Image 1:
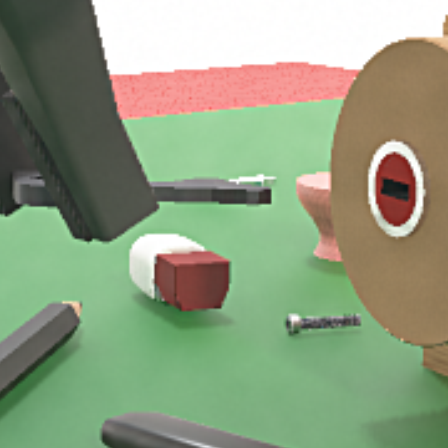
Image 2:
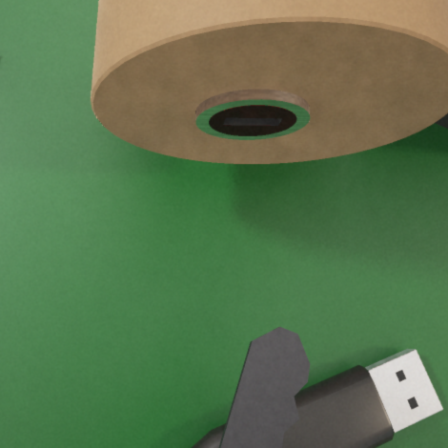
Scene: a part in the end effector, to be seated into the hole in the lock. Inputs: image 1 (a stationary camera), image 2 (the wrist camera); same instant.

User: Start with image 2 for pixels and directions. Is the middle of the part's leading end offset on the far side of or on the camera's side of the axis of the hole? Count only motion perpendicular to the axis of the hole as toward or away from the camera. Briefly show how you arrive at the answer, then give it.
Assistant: Image 2: tip at (287, 330), hole at (252, 121)
Image 1: tip at (270, 195), hole at (395, 189)
Let g be the gap along the axis, d the offset away from image 2's camera, and s the offset to the right in image 2
s ≈ 3.3 mm
In image 2 it looks 29.3 mm out along the axis: 0.94 g + 0.35 d - 0.01 s = 29.3
In image 1 it looks -0.8 mm across the axis (down is positive): 1.0 d + 0.03 s = -0.8
Solving: g = 31.5 mm, d = -0.9 mm
Final answer: camera's side
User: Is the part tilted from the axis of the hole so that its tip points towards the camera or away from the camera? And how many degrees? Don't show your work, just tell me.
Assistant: 6 deg away
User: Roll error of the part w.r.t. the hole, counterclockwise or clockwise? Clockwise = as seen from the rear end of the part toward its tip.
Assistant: counterclockwise
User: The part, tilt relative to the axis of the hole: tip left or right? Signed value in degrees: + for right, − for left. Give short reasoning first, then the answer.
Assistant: Tip at (287, 330)
10 mm back along its center line: (266, 409)
If it were straight, that would be at (293, 414)
The difference has a component of 26.7 px left
At about 7.64 px/mm, that's 26.7 / 7.64 = 3.5 mm
Its rear end leans asin(3.5 / 10) = 20° that way, so its tip points right
Final answer: 20
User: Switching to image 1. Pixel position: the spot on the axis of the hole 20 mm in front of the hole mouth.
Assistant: (312, 196)
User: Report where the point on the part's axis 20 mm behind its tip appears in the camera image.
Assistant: (165, 192)
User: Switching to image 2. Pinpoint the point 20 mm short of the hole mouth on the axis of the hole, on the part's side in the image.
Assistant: (259, 245)
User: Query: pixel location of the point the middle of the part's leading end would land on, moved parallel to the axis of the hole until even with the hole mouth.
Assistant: (272, 118)
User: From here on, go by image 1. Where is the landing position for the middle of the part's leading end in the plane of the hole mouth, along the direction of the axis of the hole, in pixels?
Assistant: (404, 184)
